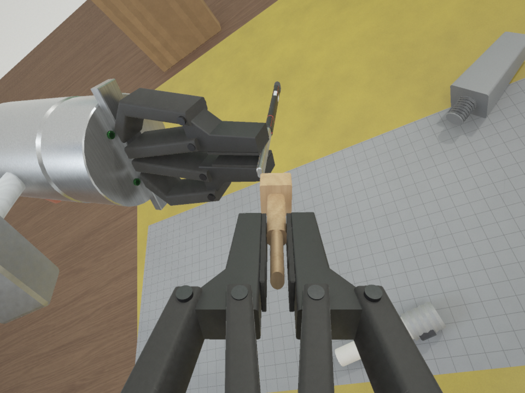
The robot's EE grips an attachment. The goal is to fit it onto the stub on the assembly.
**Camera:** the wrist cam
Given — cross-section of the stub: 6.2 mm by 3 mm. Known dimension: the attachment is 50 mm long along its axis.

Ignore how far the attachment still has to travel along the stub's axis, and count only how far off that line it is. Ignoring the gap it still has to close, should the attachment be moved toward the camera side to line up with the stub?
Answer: No
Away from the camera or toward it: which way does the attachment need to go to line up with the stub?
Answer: away
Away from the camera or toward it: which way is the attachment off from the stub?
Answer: toward
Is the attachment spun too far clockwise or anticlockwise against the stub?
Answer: clockwise
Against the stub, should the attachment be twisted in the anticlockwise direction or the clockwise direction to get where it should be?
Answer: anticlockwise
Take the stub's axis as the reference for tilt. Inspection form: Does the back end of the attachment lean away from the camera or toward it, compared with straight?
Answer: The back end leans 1.6° toward the camera.
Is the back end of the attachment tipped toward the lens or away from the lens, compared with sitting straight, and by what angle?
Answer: Toward the lens, 1.6°
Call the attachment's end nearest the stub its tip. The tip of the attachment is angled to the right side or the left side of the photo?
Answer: It is angled to the left side.
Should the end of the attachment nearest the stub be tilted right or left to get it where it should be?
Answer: right
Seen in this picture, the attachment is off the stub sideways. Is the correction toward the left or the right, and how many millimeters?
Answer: Toward the left, 8.2 mm
